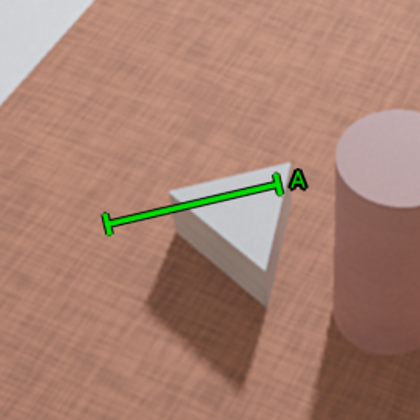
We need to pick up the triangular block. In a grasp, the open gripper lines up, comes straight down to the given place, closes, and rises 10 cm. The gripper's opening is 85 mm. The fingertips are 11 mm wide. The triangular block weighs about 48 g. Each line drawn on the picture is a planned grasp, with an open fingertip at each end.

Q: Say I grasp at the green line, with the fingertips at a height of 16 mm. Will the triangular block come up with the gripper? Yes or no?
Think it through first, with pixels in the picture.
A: Open fingertips: [107, 224] and [278, 184]
Way in: a finger hits the triangular block at [286, 171].
Answer: No
